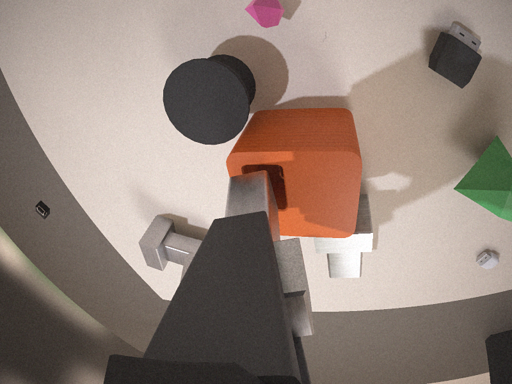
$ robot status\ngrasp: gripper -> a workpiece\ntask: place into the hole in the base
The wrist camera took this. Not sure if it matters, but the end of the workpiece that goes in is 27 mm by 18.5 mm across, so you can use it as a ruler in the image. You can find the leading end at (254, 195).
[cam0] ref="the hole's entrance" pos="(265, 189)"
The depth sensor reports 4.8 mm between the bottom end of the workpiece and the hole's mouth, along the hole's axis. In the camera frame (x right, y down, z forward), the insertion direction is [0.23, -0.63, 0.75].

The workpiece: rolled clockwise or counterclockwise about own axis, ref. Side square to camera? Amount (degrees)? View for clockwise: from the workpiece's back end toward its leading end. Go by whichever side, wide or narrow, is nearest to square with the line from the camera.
Counterclockwise, 14°

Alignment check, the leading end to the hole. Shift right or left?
Right

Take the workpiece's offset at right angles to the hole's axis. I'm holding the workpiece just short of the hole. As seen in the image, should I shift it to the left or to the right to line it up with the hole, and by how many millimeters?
To the right, 4.2 mm

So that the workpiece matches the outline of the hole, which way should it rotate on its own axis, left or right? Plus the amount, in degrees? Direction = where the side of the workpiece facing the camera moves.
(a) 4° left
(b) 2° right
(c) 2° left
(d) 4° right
d

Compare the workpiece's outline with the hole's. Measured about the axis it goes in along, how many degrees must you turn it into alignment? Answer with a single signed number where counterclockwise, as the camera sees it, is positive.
-4 degrees

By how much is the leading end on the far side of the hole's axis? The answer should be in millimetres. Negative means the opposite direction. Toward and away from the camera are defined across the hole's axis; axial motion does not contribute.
+1.7

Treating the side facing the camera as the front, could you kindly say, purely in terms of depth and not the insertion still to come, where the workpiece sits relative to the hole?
Behind it

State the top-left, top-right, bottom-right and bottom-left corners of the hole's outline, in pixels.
(242, 166), (281, 165), (287, 210), (251, 209)

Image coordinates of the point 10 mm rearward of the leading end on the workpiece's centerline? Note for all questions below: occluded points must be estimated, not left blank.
(254, 209)

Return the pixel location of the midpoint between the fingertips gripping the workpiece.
(255, 254)

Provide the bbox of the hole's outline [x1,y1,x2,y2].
[242, 165, 287, 210]

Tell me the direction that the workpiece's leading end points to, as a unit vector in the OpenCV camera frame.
[0.00, -0.65, 0.76]

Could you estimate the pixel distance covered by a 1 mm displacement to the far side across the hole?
1.5

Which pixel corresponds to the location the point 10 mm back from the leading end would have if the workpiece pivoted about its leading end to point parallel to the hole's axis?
(249, 209)

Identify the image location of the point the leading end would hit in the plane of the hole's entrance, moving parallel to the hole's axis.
(256, 189)
